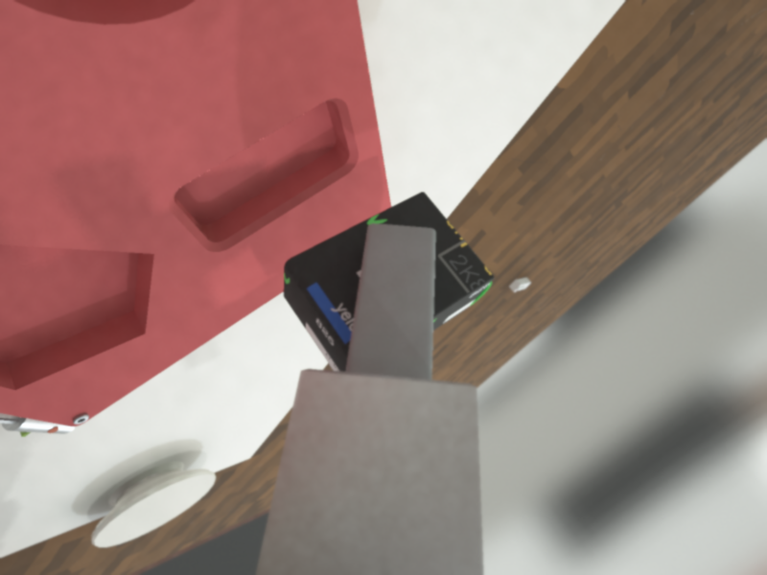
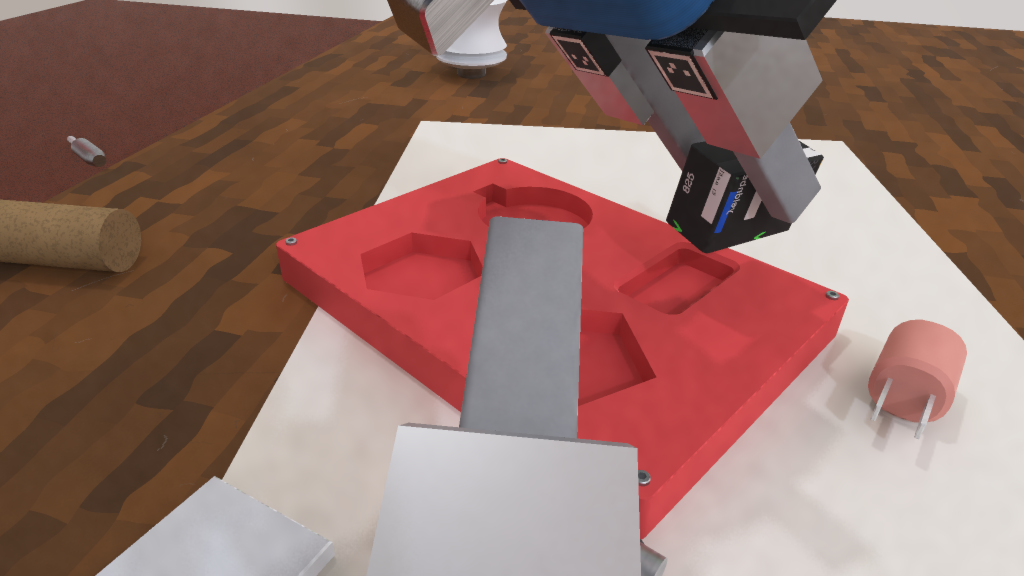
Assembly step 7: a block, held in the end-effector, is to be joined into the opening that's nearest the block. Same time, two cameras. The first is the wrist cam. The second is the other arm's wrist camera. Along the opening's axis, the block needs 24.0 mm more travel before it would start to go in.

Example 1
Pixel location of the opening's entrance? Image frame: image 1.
[274, 180]

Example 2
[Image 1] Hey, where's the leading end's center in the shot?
[353, 244]

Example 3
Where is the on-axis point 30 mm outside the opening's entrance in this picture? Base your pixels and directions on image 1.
[330, 255]

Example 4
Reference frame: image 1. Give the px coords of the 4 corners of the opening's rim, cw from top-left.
[171, 200], [338, 99], [355, 164], [217, 251]

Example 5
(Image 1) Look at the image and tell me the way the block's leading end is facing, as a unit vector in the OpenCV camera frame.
[-0.58, -0.78, 0.24]

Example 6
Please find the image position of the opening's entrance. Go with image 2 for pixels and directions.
[678, 275]

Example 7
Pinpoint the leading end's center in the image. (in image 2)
[728, 225]

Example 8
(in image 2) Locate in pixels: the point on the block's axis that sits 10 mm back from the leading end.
[737, 202]

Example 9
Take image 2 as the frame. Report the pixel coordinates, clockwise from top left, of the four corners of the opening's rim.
[614, 285], [683, 242], [738, 265], [672, 314]

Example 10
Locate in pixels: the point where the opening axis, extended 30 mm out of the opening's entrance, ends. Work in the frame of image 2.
[691, 207]

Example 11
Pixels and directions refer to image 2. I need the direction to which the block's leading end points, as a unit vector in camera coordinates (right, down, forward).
[-0.14, 0.76, 0.63]

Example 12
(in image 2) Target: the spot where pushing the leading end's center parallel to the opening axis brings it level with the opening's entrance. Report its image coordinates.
[716, 278]

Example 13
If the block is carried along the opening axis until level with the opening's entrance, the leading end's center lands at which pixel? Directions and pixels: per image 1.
[310, 189]

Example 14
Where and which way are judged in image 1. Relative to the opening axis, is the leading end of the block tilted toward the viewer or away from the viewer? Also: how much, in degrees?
9° toward

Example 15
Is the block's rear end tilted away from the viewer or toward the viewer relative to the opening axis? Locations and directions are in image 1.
Away

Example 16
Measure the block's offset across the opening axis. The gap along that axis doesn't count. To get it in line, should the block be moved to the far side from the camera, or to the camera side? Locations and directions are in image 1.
To the camera side, 13.0 mm.

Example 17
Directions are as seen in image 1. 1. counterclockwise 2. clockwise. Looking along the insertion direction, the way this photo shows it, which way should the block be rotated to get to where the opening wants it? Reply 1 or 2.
1

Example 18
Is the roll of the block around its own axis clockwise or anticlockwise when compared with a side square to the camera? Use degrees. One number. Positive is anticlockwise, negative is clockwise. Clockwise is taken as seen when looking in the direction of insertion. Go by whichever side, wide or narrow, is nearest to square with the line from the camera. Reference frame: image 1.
-25
